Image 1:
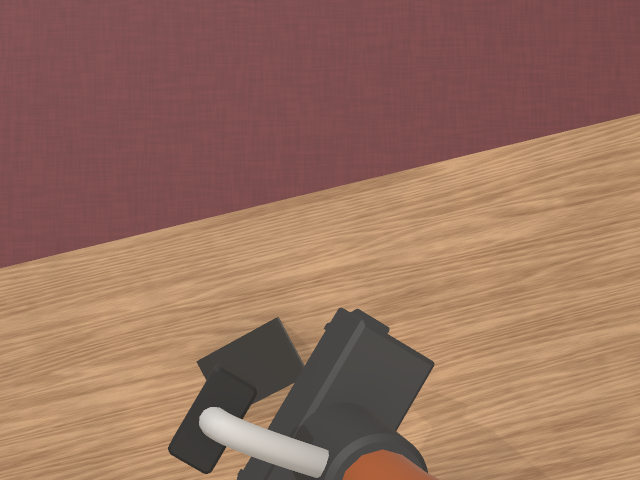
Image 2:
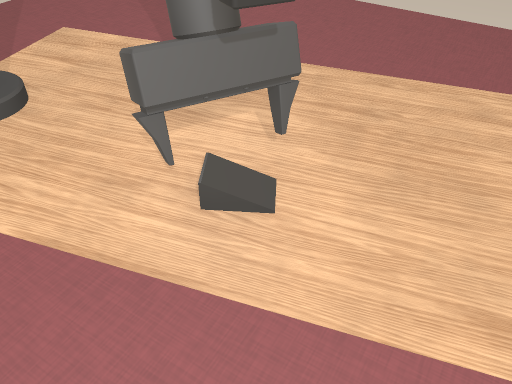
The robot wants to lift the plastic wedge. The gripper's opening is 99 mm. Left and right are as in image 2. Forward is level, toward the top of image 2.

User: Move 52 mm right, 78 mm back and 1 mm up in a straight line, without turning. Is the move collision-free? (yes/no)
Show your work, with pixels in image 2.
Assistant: Path of the gripper's tip: (228, 147) to (295, 209)
Height above the table: 26 mm to 27 mm
Nothing is in the way.
Answer: yes
